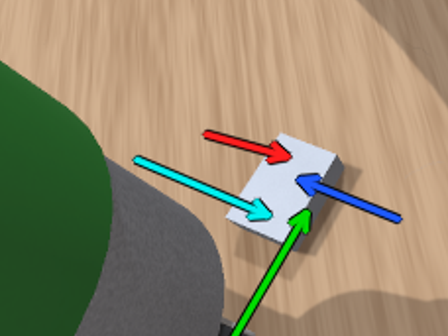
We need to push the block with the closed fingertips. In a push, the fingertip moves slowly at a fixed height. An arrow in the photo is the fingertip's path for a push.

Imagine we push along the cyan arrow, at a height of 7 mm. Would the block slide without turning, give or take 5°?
No.
